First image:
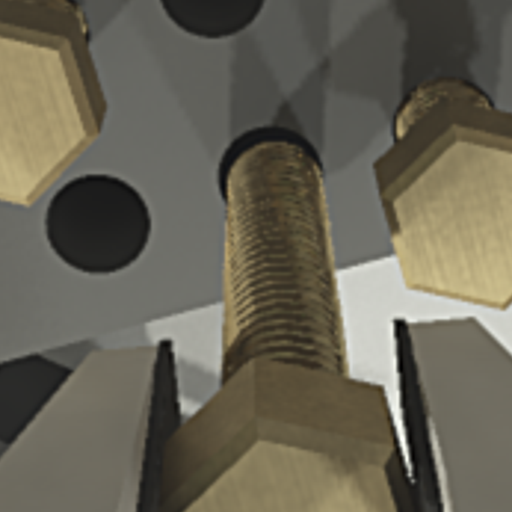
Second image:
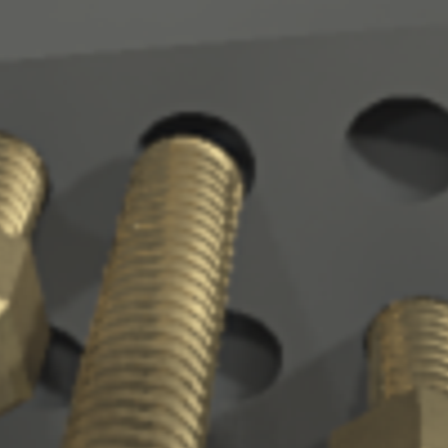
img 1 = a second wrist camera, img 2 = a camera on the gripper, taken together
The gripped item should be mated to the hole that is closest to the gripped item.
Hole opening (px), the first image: (270, 176)
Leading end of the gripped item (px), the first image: (274, 185)
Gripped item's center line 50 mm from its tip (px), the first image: (287, 415)
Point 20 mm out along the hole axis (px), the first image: (272, 248)
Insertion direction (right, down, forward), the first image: [0.00, -0.23, 0.97]
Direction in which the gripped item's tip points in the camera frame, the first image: [0.00, -0.23, 0.97]
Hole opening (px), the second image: (194, 166)
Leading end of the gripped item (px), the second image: (186, 183)
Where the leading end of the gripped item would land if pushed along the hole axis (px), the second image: (189, 166)
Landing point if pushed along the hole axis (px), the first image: (274, 176)
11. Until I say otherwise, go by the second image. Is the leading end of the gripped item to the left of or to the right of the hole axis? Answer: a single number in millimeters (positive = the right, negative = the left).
-0.4
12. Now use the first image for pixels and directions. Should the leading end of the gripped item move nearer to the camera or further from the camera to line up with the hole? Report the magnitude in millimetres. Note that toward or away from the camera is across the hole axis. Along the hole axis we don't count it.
Further, 0.1 mm
